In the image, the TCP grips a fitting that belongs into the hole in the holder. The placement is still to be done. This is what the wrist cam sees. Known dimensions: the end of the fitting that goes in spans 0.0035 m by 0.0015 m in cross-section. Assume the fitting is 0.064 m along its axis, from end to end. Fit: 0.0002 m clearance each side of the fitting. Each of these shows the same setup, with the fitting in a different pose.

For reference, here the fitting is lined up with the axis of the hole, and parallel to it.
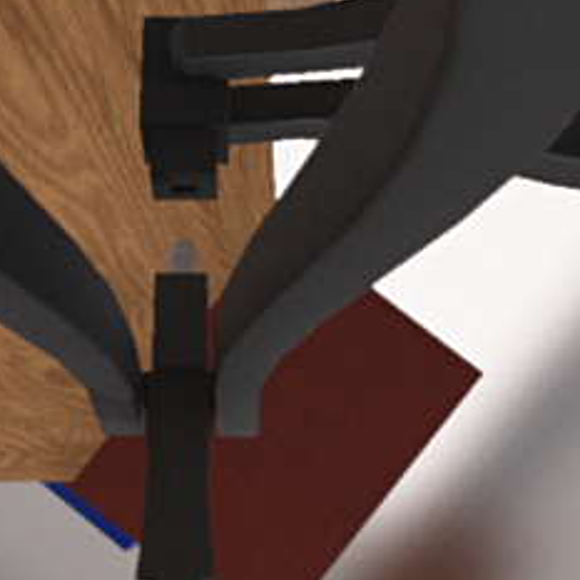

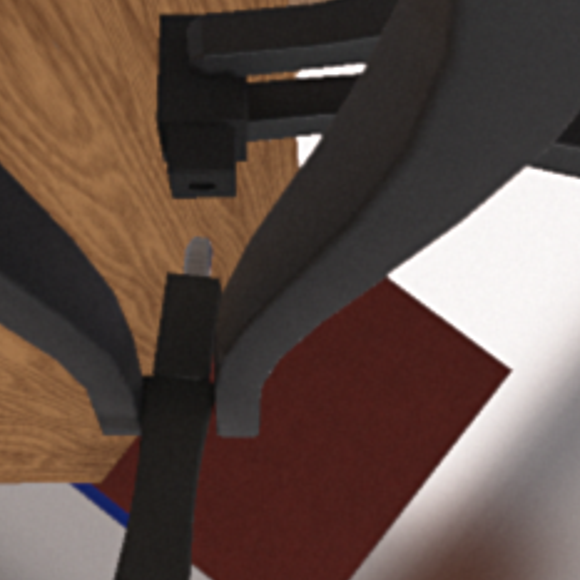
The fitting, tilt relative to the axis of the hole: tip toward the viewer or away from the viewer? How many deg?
Toward, 9.2°

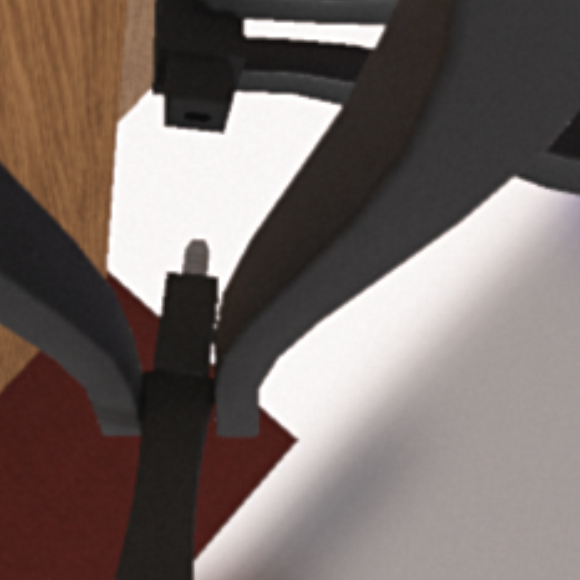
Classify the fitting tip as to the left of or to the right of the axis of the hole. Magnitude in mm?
Right, 0.3 mm
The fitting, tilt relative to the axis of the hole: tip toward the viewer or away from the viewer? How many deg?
Toward, 8.5°
